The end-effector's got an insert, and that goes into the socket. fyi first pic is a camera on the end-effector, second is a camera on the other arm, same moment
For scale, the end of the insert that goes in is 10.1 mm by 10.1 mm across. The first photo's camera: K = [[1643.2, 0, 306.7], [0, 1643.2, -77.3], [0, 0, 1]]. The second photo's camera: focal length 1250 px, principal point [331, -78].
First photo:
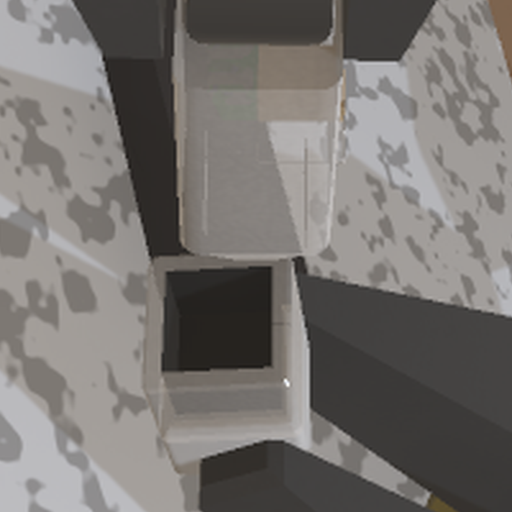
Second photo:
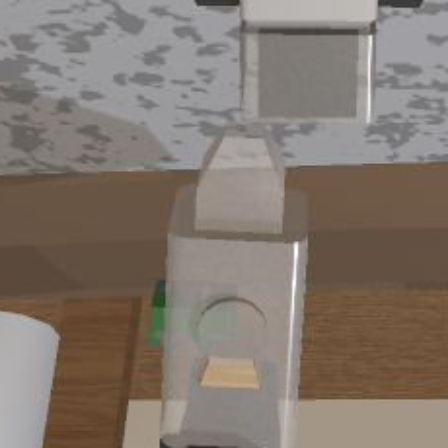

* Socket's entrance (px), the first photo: [217, 318]
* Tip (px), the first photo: [254, 240]
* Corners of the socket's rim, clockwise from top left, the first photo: [165, 271], [272, 265], [272, 367], [160, 372]
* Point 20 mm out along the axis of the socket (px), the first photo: [191, 223]
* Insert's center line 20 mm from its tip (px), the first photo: [256, 129]
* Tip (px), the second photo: [244, 130]
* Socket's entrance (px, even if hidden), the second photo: [307, 95]
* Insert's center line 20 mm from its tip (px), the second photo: [236, 285]
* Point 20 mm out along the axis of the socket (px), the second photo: [306, 238]
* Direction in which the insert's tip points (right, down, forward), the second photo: [0.06, -0.98, -0.21]
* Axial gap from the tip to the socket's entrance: 3 mm
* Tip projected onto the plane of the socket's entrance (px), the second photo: [244, 110]
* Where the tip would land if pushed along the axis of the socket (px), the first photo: [257, 252]
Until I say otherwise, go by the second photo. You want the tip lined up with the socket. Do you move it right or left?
Right
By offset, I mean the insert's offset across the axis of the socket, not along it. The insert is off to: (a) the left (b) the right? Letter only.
a
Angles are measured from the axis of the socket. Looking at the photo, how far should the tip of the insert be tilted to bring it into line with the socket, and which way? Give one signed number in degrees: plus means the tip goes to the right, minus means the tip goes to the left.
-3°
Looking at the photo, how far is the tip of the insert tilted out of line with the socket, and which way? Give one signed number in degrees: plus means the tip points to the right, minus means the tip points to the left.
3°
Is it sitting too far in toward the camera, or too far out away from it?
Too far in toward the camera
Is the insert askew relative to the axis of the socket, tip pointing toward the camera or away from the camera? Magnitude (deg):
7° away
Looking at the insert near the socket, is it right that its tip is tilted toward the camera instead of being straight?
No
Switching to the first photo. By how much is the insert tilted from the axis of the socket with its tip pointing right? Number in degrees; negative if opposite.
-7
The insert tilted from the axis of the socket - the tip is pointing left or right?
Left
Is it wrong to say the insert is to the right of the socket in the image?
No
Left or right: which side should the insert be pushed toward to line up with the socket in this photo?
left
